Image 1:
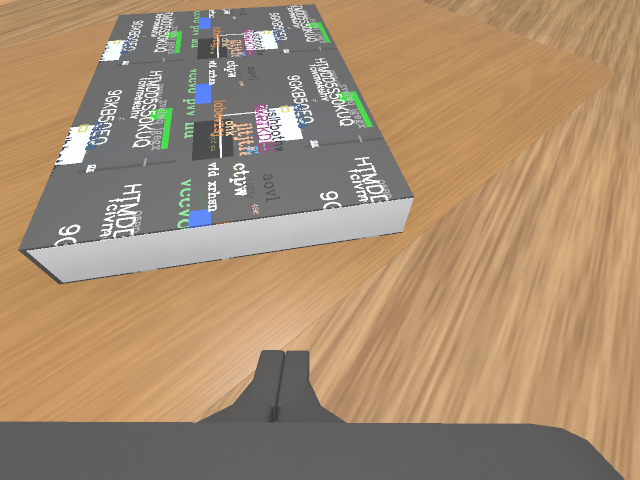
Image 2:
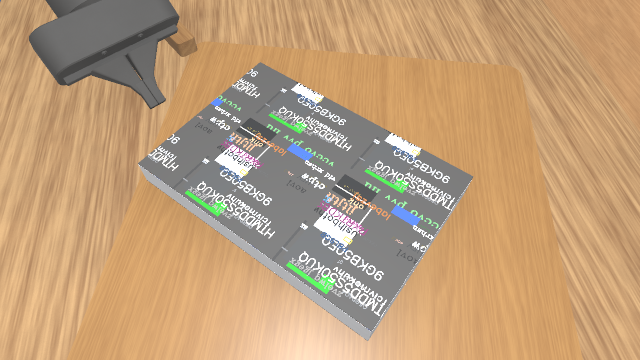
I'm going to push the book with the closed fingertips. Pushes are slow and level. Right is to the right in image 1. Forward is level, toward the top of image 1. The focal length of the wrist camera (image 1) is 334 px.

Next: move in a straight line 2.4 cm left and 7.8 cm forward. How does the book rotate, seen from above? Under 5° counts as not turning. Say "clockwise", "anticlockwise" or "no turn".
no turn
